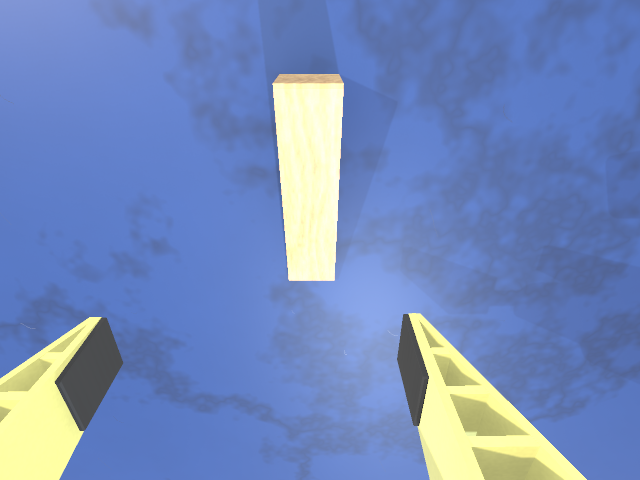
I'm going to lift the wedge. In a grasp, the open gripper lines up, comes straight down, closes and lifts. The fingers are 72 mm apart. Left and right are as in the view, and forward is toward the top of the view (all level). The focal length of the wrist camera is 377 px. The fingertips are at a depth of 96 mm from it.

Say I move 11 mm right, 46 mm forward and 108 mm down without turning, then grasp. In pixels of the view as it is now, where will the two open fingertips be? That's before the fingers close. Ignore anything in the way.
[225, 85] and [387, 85]

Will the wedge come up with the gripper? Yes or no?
Yes

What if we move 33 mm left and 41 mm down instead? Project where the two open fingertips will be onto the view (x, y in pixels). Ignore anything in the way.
[74, 255] and [282, 253]

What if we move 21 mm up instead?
[69, 415] and [419, 410]

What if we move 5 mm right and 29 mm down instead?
[172, 275] and [397, 273]

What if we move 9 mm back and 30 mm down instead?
[164, 295] and [379, 293]
